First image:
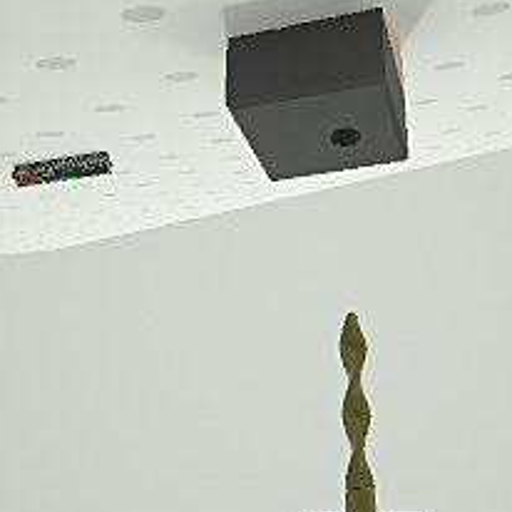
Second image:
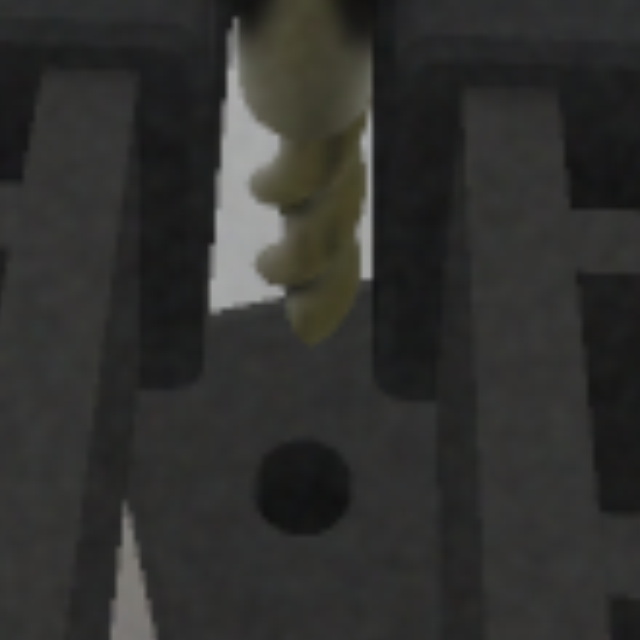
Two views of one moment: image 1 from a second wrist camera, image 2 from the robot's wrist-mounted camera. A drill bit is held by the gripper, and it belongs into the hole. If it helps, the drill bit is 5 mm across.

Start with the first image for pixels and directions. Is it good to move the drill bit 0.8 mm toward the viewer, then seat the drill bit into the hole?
Yes. It's already straight, so go ahead.

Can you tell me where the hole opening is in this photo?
[345, 137]

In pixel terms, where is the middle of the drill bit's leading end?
[352, 317]

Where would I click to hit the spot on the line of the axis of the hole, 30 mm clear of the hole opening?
[350, 271]

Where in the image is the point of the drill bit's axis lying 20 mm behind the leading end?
[356, 424]

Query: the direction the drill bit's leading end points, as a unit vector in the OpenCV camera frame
[-0.02, -0.89, 0.45]

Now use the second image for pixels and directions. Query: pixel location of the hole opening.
[303, 487]

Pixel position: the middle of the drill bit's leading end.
[307, 296]

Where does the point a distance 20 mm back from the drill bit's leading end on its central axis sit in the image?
[307, 171]

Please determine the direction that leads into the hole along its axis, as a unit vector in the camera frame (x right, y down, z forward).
[0.01, 0.33, 0.94]

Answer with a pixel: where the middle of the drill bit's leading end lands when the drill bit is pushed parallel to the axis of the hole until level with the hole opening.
[302, 475]

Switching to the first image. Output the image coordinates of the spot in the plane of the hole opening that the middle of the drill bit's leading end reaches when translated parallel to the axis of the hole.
[345, 139]
